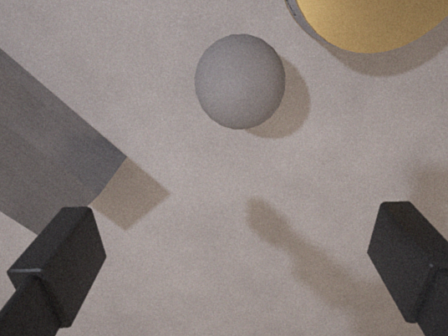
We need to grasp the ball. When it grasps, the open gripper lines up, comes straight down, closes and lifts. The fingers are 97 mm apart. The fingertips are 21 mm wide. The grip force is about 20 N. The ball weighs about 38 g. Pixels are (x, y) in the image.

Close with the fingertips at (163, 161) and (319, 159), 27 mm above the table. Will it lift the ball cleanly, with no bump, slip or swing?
No.
